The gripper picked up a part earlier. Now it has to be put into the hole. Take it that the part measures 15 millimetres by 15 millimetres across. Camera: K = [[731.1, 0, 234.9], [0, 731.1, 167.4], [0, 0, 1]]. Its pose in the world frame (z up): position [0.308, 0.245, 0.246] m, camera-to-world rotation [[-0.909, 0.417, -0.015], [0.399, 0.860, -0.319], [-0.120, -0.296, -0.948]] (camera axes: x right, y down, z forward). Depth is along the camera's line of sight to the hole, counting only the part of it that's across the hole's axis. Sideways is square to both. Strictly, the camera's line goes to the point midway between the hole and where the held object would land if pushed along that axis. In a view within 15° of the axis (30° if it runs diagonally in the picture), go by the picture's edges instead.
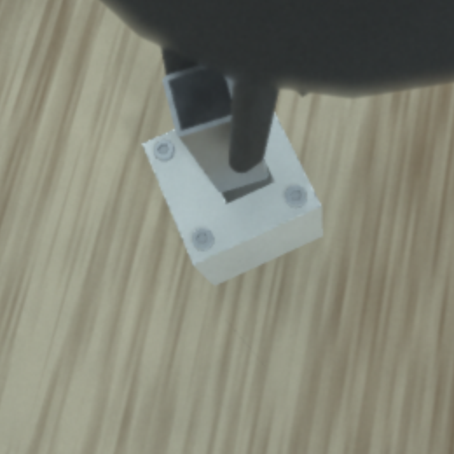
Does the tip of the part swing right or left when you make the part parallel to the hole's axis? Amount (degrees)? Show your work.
Tip at [236, 161]
30 mm back along its center line: [217, 126]
If it were straight, that would be at [222, 124]
The difference has a component of 5.0 px left
At about 4.08 px/mm, that's 5.0 / 4.08 = 1.2 mm
Its rear end leans asin(1.2 / 30) = 2° that way, so its tip points right
Final answer: 2° left
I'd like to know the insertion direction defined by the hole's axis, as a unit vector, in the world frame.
[0.00, 0.00, -1.00]
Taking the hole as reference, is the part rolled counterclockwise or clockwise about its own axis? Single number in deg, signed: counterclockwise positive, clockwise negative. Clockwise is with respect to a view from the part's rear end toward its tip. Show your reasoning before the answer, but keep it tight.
Across its tip, its midline runs from [211, 169] to [261, 153]
Matched to the hole, that would run from [212, 172] to [260, 150]
So it's rolled about 9° clockwise
Final answer: -9
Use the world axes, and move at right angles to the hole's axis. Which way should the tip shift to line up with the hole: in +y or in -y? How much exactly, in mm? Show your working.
Move right ≈ 0.0 mm, along [-1.00, 0.06, 0.00]
Move away from the camera ≈ 0.0 mm, along [-0.06, -1.00, 0.00]
y: 0.0 × 0.06 + 0.0 × -1.0 = 0.0 mm
Final answer: 0.0 mm
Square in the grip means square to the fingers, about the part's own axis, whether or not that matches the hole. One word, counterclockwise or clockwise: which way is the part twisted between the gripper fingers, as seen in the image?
clockwise
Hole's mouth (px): [239, 169]
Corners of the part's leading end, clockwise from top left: [205, 145], [254, 129], [269, 178], [218, 193]
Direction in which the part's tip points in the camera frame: [0.16, 0.28, 0.95]
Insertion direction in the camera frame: [0.12, 0.30, 0.95]
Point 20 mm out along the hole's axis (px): [231, 148]
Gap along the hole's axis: 8.1 mm
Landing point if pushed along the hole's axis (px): [239, 169]
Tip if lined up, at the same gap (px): [236, 161]
